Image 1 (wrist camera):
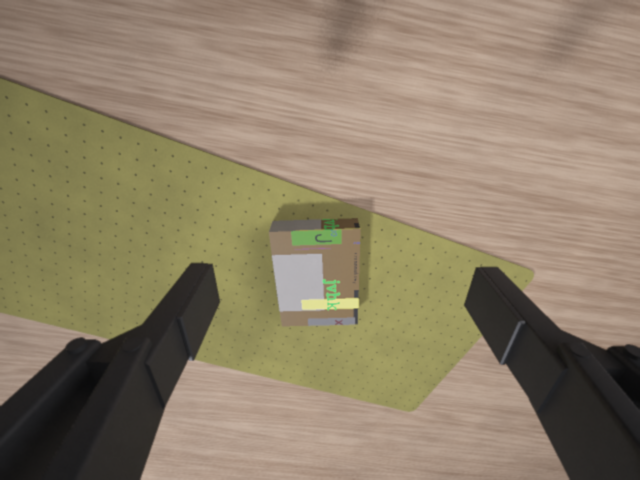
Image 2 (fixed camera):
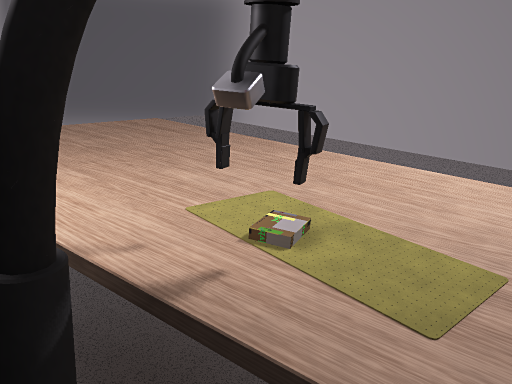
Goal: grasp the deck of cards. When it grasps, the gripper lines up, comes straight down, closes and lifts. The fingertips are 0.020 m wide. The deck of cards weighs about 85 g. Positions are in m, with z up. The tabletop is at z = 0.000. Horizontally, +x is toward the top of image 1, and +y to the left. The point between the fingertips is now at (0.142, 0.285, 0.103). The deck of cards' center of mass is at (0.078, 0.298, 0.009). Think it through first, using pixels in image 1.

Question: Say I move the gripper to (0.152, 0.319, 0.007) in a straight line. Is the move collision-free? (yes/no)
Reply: Path of the gripper's tip: (343, 284) to (286, 186)
Height above the table: 0.103 m to 0.007 m
Nothing is in the way.
Answer: yes
